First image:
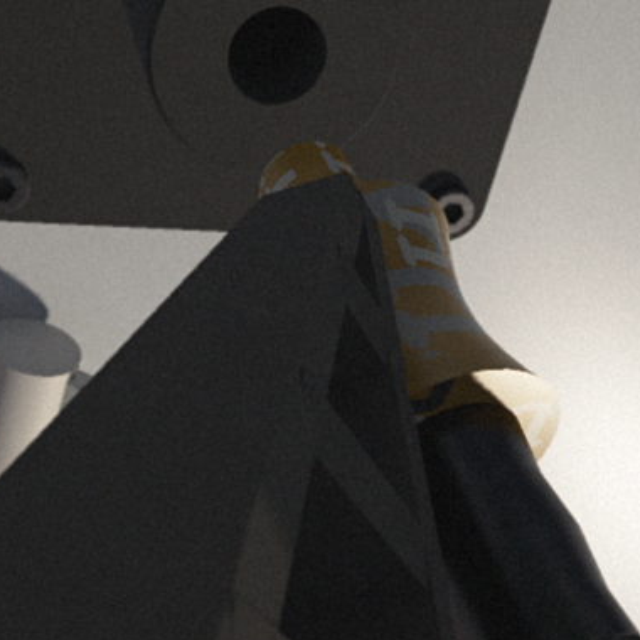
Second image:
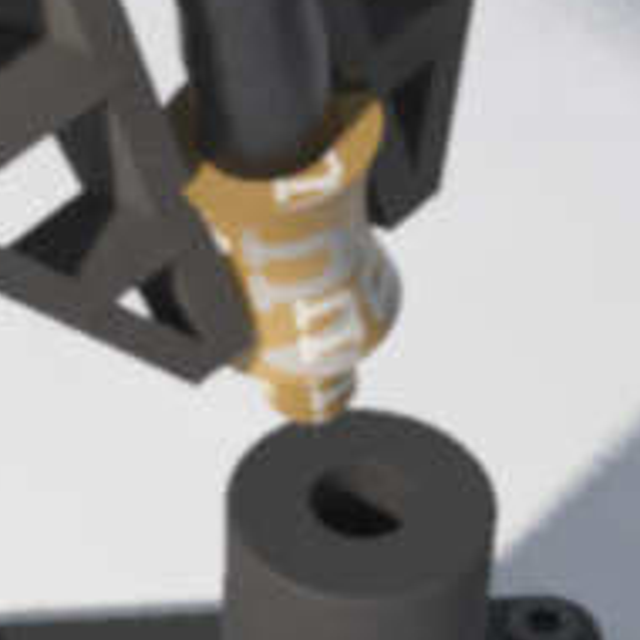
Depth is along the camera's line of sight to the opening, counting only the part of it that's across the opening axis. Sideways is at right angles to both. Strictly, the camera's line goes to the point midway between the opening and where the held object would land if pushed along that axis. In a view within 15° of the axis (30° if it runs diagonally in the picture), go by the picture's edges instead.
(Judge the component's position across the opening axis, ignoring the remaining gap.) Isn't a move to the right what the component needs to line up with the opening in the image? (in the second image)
Yes

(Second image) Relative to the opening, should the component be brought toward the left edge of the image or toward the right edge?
It should be brought toward the right edge.

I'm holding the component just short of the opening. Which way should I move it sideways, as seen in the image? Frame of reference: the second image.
Right.

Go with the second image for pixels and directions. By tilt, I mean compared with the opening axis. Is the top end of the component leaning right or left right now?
Left

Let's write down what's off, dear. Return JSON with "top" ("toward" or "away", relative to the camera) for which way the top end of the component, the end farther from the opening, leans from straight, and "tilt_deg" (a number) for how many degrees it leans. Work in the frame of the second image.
{"top": "toward", "tilt_deg": 9}

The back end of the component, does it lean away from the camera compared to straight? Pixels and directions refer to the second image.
No

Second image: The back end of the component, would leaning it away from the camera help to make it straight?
Yes

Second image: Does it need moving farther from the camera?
Yes.

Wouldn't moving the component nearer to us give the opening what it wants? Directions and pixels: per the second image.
No

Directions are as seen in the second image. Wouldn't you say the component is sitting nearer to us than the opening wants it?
Yes
